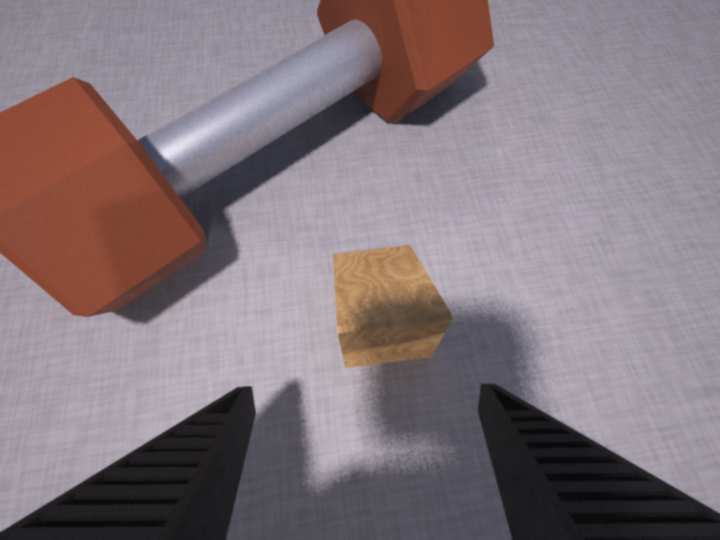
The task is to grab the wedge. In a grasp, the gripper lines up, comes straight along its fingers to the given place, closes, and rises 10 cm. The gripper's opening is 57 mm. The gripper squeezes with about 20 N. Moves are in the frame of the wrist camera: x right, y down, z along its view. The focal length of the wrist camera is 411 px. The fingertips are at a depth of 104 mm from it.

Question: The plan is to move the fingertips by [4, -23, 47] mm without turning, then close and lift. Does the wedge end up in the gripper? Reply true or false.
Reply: true
